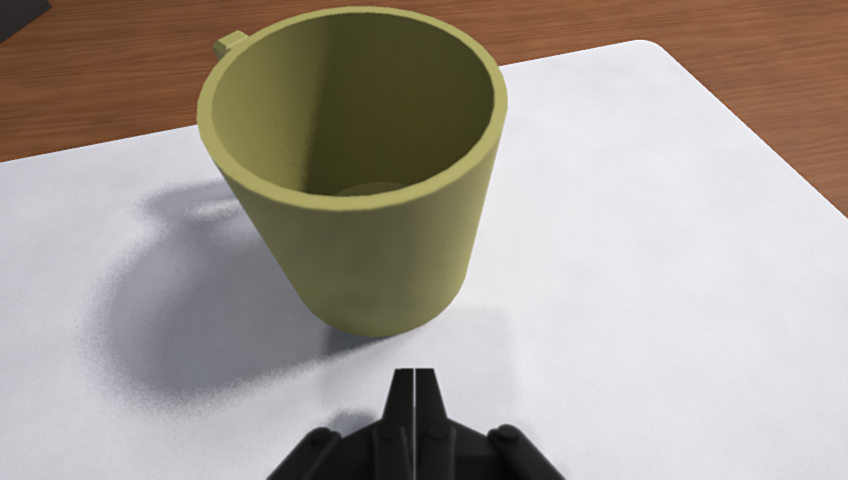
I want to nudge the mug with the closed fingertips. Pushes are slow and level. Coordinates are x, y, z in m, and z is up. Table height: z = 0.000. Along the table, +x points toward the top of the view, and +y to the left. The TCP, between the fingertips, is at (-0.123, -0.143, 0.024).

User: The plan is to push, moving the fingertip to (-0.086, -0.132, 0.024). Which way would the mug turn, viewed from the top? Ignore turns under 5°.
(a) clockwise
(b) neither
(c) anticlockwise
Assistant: b

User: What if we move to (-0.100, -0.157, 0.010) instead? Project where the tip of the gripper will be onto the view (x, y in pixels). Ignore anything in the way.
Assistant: (451, 328)

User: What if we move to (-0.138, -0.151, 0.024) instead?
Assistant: (439, 439)

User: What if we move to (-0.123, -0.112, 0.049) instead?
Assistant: (293, 366)

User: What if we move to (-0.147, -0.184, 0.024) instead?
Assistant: (557, 476)
